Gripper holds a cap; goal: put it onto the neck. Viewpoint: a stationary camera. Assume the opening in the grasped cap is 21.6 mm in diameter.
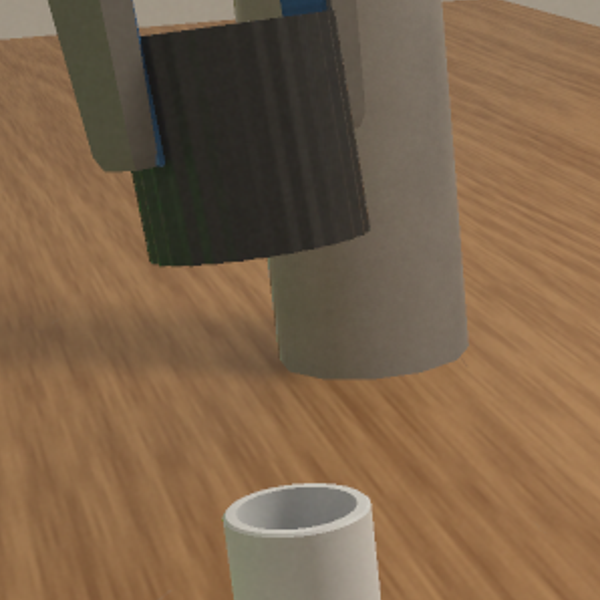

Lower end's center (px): (261, 245)
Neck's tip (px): (296, 507)
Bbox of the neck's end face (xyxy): [222, 482, 370, 534]
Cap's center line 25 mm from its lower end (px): (221, 32)
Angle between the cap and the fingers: 0.0°
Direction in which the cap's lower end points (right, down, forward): [0.13, 0.93, 0.34]
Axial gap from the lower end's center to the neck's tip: 36.6 mm
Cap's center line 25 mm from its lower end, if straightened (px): (235, 32)
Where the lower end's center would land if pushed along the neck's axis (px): (294, 523)
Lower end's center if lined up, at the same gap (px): (264, 234)
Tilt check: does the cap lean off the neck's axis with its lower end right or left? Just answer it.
Right
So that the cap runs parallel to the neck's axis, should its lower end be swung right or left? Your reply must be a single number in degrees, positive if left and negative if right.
3.6
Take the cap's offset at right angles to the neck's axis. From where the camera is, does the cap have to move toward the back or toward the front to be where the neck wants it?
back
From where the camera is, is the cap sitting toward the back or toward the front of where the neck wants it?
front
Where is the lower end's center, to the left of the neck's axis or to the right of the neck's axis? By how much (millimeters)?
Left, 0.5 mm
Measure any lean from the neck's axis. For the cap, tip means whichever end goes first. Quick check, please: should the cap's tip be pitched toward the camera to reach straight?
No
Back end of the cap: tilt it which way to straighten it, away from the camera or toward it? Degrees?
Toward the camera, 5.7°
